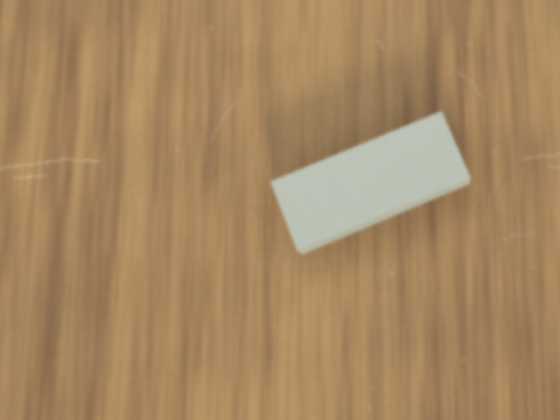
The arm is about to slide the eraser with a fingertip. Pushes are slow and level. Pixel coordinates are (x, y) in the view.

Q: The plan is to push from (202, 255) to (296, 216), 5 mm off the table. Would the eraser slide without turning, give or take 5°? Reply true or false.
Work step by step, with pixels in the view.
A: In the view, it goes mostly right.
The center of mass is at (371, 182).
The push's line passes through the center of mass.
Pushing right, through the center of mass, slides it with almost no turn.
Answer: true
